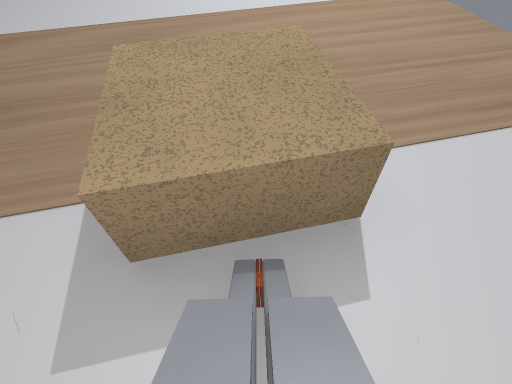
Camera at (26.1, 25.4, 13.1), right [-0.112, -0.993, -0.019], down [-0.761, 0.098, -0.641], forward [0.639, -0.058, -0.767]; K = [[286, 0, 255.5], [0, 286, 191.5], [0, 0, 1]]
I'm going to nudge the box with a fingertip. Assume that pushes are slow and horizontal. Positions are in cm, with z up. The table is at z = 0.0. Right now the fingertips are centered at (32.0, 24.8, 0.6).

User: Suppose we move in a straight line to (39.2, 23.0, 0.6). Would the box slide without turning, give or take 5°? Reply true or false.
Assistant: false
